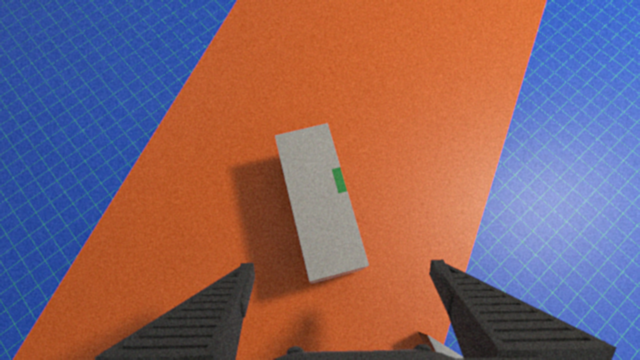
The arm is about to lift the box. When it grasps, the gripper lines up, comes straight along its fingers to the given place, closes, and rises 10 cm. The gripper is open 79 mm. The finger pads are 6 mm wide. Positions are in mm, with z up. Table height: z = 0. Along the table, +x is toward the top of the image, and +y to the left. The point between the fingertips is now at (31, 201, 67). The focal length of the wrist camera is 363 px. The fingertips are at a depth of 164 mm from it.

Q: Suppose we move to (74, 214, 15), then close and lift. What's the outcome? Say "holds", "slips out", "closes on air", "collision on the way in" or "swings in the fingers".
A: holds

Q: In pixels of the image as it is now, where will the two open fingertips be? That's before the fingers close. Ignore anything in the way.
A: (252, 205) and (379, 203)
